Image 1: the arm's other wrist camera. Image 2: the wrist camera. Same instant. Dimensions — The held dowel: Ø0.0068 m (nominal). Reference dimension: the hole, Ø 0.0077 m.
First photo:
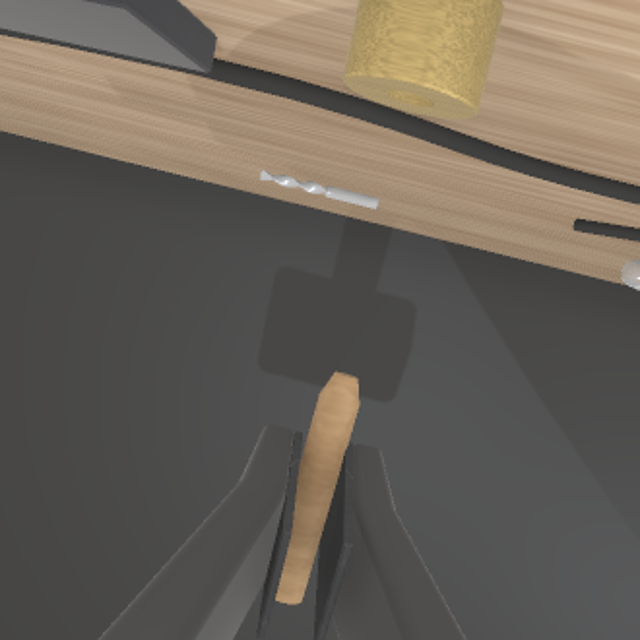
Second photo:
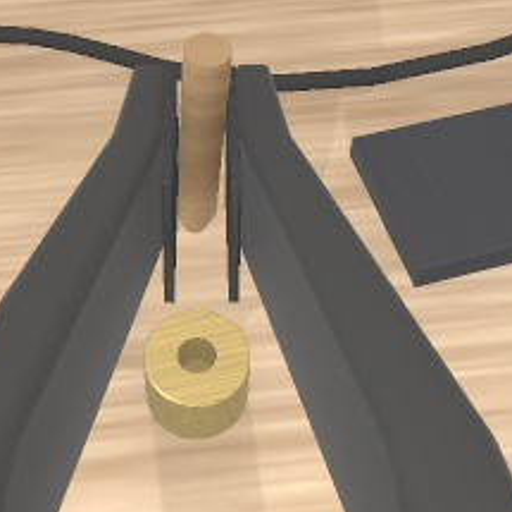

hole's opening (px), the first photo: (409, 98)
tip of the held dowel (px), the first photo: (346, 375)
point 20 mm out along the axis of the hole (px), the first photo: (378, 234)
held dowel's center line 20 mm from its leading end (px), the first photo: (313, 489)
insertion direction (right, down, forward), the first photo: [0.23, -0.94, -0.25]
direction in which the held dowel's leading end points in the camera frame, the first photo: [0.28, -0.93, -0.25]
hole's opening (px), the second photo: (196, 355)
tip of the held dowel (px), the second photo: (194, 223)
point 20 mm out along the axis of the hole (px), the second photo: (196, 299)
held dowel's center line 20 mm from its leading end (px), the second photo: (200, 144)
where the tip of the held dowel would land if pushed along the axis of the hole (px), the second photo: (195, 353)
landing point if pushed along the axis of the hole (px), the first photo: (410, 99)
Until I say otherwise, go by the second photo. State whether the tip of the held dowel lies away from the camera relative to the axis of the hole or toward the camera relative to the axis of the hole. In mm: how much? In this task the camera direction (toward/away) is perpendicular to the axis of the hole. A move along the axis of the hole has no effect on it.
0.4 mm away
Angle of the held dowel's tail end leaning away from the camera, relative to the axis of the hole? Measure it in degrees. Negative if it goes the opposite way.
0
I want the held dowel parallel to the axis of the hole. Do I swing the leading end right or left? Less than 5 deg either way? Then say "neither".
neither
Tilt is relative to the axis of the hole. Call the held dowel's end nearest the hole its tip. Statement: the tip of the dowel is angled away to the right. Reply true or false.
false
